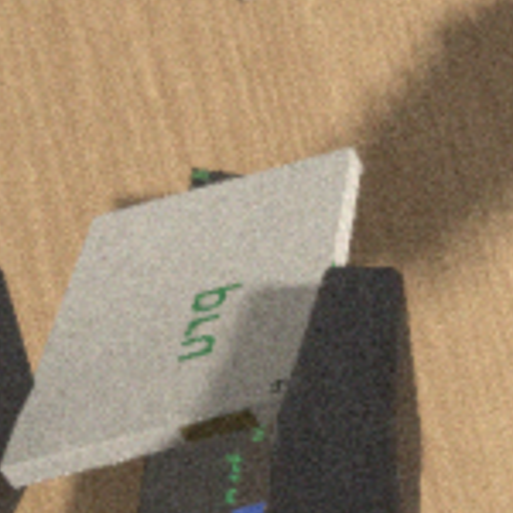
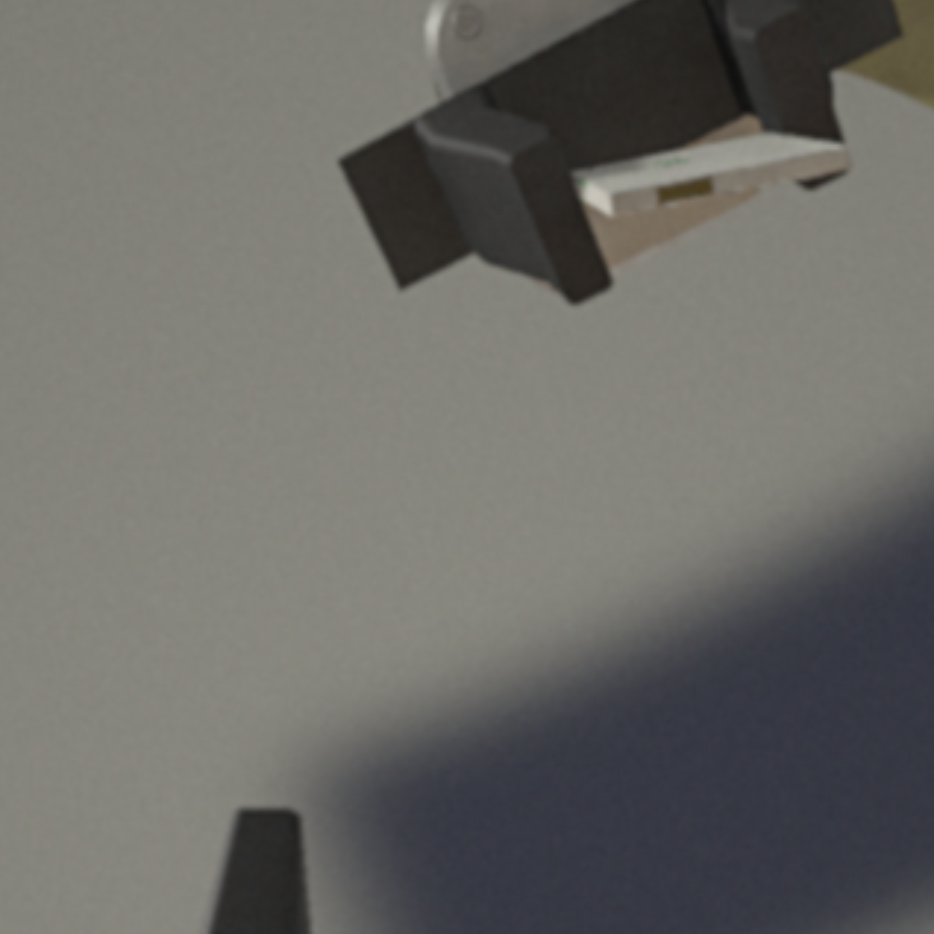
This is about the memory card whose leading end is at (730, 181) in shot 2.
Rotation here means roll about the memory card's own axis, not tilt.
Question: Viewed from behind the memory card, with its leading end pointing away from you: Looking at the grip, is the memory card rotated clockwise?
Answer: no
